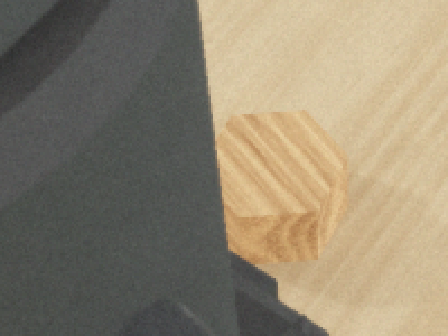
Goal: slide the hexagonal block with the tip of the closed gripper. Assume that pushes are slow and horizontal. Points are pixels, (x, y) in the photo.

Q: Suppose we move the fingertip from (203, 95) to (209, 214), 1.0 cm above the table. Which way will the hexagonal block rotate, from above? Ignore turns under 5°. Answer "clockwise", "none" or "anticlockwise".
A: anticlockwise
